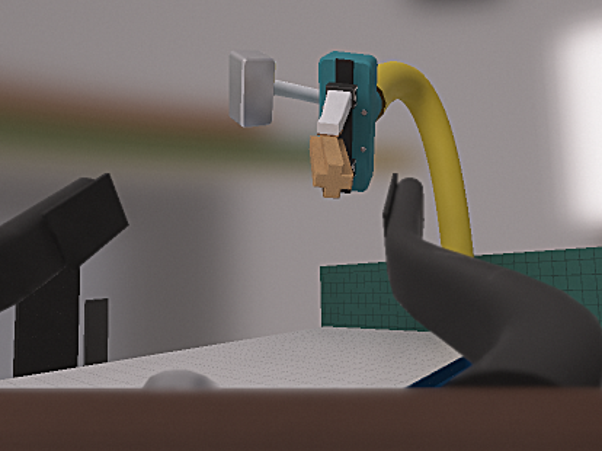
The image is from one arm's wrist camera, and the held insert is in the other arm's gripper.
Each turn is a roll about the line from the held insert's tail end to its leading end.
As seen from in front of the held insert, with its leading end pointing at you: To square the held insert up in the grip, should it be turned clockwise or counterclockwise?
counterclockwise
